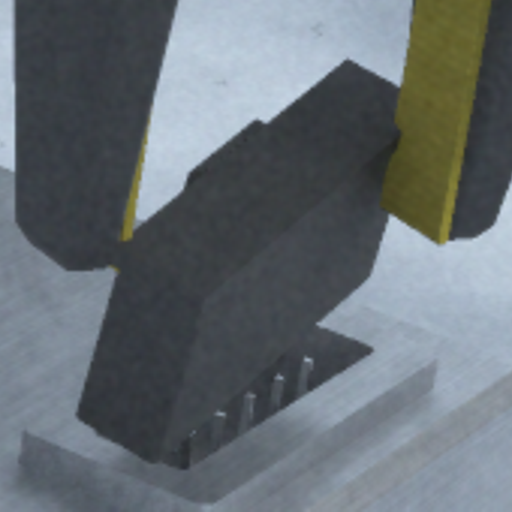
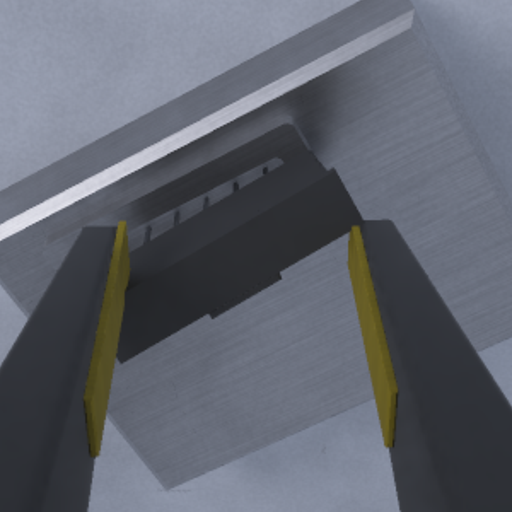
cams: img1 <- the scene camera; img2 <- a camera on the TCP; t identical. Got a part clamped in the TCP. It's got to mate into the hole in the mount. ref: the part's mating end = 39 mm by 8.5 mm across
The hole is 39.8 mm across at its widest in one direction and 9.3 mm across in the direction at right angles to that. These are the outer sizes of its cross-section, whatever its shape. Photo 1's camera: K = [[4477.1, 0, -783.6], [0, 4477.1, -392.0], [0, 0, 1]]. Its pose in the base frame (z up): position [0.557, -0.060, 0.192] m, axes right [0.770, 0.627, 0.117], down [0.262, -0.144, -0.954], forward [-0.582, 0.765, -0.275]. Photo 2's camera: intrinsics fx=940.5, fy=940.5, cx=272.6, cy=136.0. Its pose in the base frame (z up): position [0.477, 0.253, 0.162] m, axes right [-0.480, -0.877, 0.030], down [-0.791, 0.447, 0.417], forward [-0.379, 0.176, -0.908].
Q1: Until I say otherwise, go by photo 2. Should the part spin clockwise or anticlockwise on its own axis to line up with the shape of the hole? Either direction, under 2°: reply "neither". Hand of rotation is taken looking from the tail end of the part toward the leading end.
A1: neither
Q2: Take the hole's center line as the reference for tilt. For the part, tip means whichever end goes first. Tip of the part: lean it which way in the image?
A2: Right
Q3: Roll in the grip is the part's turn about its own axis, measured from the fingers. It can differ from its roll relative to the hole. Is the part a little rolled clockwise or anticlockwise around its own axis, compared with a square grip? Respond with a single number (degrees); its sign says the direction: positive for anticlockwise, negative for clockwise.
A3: 29
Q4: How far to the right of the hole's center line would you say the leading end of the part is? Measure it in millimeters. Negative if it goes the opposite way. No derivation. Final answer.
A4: 4.8
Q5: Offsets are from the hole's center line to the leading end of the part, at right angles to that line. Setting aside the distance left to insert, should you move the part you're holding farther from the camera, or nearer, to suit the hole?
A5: Farther
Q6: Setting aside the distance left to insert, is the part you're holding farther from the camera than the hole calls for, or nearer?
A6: Nearer
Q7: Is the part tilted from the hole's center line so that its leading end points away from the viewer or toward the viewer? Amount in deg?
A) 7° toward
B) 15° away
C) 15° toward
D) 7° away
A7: B
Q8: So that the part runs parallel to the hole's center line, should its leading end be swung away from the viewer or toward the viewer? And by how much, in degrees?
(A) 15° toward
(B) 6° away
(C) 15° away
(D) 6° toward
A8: A
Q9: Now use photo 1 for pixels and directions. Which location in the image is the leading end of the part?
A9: x=226, y=345
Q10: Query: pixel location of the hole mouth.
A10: x=238, y=389
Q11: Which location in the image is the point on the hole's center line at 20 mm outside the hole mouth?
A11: x=278, y=188
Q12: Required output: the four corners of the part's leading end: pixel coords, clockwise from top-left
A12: x=71, y=418, x=292, y=231, x=372, y=276, x=154, y=469
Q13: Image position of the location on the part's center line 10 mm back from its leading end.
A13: x=252, y=259
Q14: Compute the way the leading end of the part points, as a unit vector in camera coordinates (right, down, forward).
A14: [-0.12, 0.85, 0.52]
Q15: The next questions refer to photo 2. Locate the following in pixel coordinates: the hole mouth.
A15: x=189, y=228
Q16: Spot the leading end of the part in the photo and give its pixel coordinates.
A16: x=218, y=229
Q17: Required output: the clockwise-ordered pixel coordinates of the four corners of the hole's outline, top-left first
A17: x=76, y=257, x=279, y=155, x=305, y=198, x=106, y=296
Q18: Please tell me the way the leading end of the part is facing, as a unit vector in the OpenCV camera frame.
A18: [-0.12, -0.18, 0.98]
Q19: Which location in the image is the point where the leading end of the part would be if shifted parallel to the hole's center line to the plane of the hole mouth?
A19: x=219, y=210
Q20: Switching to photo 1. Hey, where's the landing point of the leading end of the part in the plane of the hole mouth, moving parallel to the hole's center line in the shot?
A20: x=213, y=410
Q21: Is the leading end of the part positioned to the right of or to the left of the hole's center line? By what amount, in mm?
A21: 1.8 mm left
